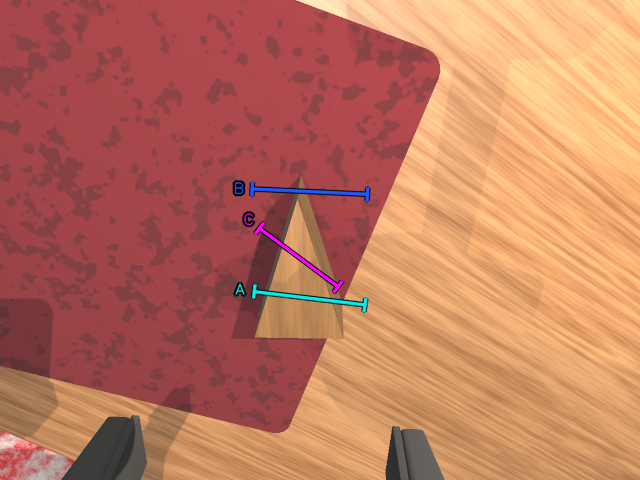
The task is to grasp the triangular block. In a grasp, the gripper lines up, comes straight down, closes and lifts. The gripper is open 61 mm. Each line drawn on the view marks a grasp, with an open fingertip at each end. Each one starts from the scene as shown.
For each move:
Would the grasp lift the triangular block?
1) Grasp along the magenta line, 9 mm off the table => No.
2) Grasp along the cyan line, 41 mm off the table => No.
